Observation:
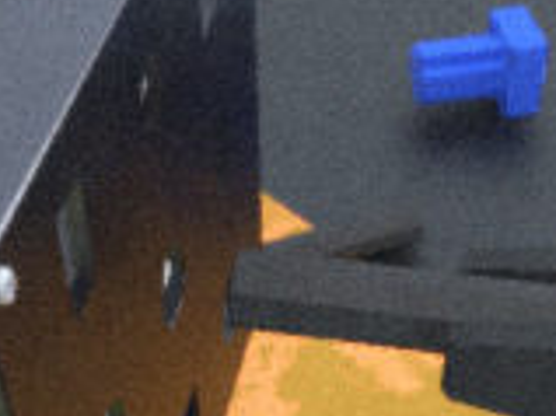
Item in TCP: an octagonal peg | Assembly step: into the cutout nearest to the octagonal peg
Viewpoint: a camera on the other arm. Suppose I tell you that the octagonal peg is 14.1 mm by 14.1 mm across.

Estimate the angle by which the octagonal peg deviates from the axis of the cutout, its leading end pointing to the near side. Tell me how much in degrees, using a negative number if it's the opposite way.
0
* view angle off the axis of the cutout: 76°
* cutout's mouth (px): x=174, y=283
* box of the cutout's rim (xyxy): [163, 242, 184, 324]
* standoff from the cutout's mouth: 13.1 mm
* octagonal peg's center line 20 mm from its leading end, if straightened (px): x=341, y=301
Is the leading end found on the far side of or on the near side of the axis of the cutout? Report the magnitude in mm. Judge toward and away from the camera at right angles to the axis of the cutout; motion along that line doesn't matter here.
Unclear from this view: somewhere between 7.0 mm to the near side and 6.0 mm to the far side. I'd look again from closer, or from another side.
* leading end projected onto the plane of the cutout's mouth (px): x=171, y=280
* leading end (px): x=238, y=288
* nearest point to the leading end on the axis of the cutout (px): x=240, y=291
